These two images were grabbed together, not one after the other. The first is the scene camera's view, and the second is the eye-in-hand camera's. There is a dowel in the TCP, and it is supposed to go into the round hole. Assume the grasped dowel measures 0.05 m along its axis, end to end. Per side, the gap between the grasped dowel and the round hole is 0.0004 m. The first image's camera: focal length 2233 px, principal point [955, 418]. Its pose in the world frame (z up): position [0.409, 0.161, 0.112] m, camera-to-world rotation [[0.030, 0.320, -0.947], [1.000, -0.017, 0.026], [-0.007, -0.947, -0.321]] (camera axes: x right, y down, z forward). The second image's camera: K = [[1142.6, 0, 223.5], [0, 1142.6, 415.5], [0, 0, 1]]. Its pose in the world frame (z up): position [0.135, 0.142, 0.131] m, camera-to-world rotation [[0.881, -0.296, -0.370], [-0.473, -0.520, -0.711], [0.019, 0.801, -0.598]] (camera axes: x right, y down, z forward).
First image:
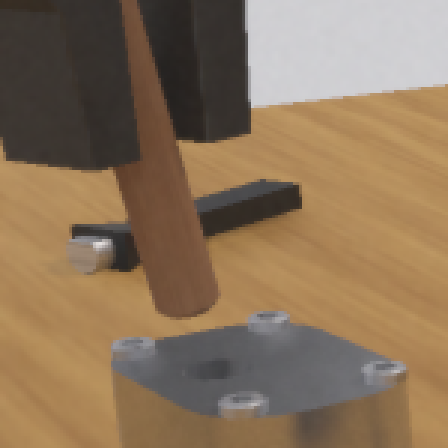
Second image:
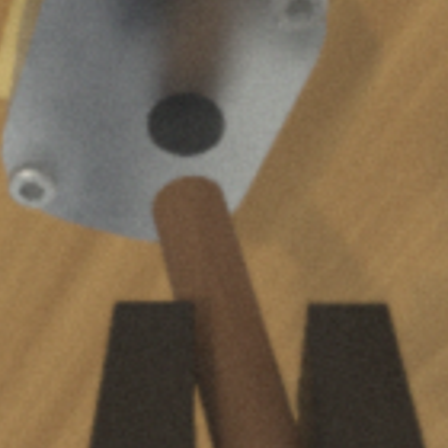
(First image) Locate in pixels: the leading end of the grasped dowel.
[190, 308]
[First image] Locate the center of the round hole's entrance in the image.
[217, 369]
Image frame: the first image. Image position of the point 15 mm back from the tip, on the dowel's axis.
[163, 216]
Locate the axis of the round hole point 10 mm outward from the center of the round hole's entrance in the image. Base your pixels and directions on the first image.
[209, 305]
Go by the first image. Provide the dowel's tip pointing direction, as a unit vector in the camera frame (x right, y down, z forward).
[0.10, 0.87, 0.48]
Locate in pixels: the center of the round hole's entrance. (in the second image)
[186, 125]
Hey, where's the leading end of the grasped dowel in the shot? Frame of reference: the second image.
[186, 197]
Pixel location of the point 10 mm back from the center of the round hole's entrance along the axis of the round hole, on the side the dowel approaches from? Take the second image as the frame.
[185, 178]
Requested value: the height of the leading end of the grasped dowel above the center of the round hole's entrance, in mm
9.0
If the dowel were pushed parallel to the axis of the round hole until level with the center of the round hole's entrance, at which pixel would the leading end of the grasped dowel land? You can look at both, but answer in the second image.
[186, 150]
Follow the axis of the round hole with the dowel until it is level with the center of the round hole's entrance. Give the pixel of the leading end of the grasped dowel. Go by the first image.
[197, 366]
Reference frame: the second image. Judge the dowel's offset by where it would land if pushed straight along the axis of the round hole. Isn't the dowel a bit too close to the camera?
No
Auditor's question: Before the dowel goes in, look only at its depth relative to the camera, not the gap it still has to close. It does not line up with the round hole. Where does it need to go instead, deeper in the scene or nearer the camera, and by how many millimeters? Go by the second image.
Nearer the camera, 4.1 mm
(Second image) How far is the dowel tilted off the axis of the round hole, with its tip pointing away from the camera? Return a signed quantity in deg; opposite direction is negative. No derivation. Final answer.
0
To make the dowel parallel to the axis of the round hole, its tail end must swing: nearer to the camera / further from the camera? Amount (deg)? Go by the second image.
0°
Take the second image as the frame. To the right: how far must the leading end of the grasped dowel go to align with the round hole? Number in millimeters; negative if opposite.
0.0
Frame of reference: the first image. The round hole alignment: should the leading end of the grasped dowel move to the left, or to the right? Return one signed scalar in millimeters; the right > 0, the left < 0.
2.8
